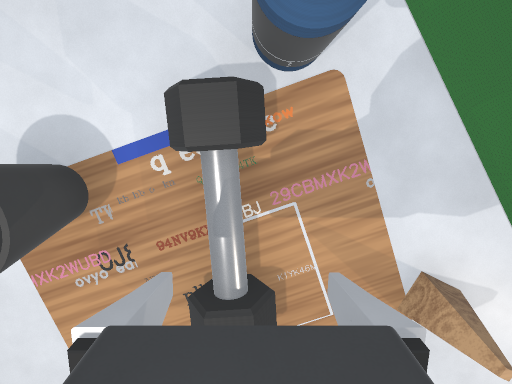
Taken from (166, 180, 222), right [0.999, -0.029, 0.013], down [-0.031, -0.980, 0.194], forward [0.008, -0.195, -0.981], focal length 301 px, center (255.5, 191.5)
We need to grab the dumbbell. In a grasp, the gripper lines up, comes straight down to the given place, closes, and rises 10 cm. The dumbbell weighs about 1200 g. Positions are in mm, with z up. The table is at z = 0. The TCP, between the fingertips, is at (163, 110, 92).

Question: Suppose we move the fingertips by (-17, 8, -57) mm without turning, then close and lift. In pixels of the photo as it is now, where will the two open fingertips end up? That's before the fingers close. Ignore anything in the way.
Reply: (168, 229) and (280, 230)

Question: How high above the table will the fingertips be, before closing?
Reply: 35 mm

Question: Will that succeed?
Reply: No

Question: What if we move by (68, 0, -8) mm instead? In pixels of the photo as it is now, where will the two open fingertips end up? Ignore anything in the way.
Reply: (314, 271) and (460, 271)

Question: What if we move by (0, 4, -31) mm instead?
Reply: (186, 250) and (314, 251)

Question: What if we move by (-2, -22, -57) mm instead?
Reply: (194, 271) and (302, 272)

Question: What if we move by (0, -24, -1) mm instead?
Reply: (177, 328) and (326, 328)
